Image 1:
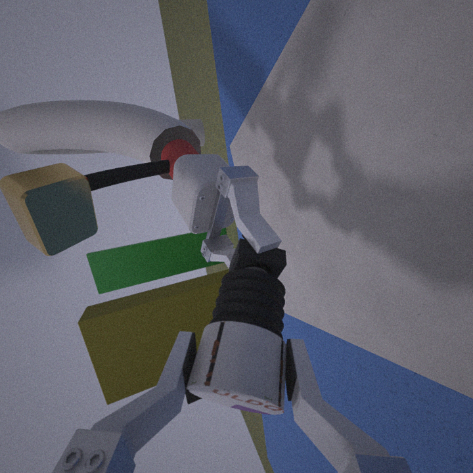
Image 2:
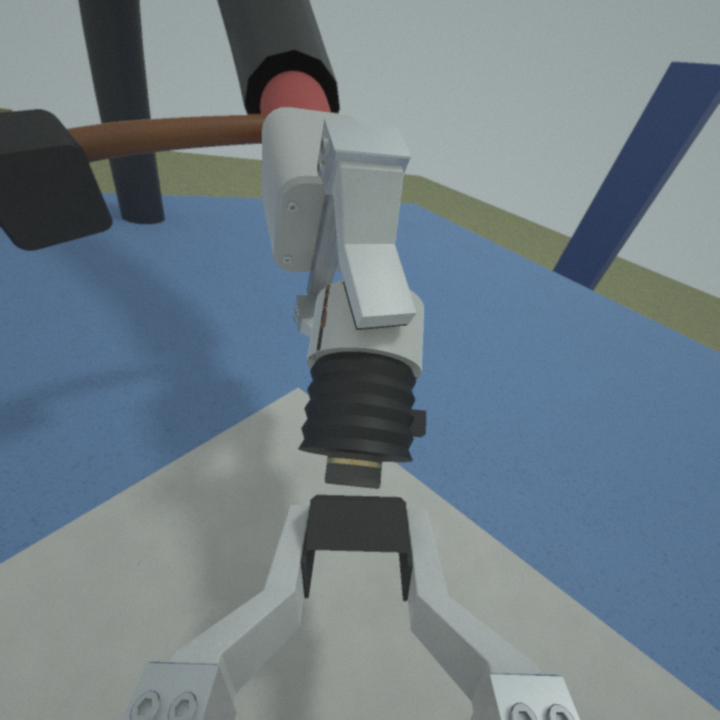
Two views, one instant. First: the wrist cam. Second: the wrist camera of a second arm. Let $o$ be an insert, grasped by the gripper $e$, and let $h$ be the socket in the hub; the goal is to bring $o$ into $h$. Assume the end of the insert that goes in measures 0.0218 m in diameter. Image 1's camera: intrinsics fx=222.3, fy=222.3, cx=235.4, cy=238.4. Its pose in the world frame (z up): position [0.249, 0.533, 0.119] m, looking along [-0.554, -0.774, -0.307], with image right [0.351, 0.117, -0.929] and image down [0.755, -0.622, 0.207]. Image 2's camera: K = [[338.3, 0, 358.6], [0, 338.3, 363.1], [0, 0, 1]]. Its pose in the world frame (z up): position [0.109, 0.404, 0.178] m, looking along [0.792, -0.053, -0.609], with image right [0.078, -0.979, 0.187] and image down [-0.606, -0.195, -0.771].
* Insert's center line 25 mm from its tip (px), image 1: [249, 306]
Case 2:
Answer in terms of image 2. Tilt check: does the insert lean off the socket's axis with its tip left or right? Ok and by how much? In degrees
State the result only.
Left, 4 deg
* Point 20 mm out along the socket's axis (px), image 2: [358, 446]
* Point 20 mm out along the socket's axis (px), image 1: [256, 296]
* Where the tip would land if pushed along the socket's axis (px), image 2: [351, 497]
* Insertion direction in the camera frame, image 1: [0.10, -0.68, 0.73]
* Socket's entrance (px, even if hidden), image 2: [357, 498]
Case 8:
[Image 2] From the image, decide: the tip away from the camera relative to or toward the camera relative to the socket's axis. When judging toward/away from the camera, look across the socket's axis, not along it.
Toward
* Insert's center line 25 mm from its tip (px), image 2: [358, 421]
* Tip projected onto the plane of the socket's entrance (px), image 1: [255, 271]
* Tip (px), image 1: [254, 275]
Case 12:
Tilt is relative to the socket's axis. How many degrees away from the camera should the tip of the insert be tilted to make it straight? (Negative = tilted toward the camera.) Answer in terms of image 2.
-5°
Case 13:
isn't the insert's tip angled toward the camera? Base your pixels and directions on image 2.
no
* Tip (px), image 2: [352, 486]
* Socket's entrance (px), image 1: [257, 273]
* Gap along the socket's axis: 4 mm
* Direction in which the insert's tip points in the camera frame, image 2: [-0.10, 0.94, -0.34]
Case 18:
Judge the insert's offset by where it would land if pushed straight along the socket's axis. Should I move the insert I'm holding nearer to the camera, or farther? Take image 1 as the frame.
I should move it farther.
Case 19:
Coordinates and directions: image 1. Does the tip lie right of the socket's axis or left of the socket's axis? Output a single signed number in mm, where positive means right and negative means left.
-2
